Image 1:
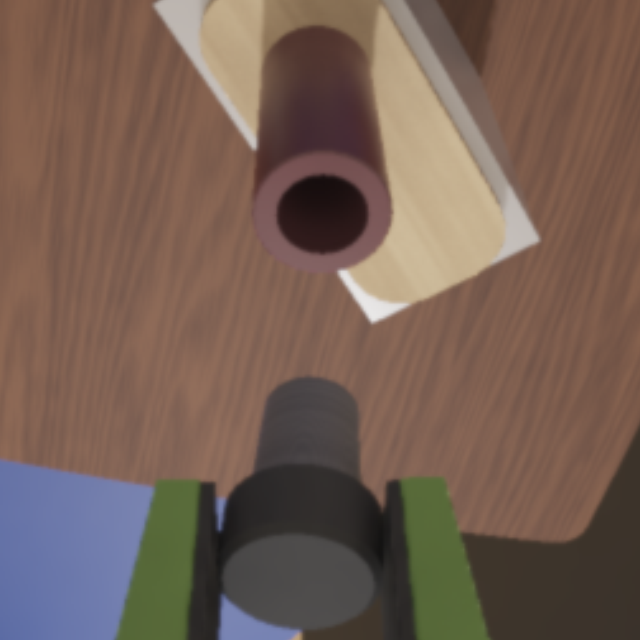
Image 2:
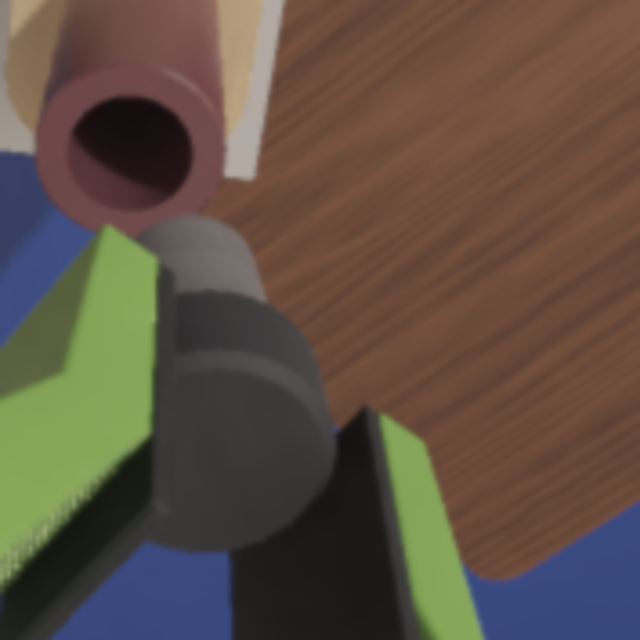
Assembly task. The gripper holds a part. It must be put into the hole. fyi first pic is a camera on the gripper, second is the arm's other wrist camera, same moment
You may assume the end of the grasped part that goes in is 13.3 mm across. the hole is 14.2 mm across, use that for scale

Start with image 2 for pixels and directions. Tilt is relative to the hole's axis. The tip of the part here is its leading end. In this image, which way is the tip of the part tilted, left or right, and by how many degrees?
Left, 4 degrees

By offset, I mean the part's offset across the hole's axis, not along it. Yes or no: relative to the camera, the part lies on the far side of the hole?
No

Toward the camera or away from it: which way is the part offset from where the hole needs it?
Toward

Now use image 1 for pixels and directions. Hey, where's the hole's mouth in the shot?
[322, 215]

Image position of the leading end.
[311, 412]

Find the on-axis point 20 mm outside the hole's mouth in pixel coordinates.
[325, 289]

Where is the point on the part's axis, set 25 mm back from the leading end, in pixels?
[300, 561]

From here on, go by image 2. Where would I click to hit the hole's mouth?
[129, 154]

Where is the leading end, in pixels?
[187, 276]

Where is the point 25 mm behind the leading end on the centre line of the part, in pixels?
[209, 437]

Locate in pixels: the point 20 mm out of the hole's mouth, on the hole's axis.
[123, 234]

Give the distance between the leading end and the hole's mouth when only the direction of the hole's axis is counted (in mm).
37 mm

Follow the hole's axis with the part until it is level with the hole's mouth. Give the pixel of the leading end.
[186, 116]

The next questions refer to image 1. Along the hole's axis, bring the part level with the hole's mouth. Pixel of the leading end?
[308, 256]
